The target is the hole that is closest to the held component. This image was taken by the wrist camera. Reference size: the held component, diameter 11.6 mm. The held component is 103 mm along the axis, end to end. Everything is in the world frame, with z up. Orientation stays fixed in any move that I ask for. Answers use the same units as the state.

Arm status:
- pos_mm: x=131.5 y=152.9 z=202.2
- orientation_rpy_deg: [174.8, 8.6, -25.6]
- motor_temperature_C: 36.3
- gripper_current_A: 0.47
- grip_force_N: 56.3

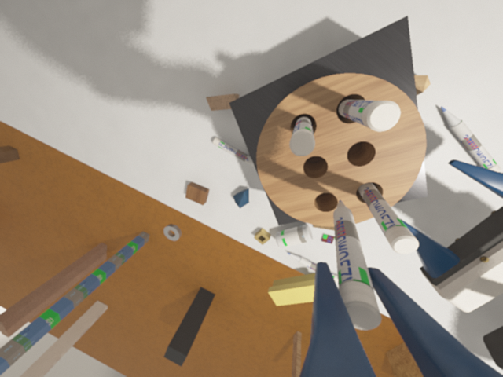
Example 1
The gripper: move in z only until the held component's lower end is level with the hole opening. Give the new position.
x=131.5 y=152.9 z=195.5
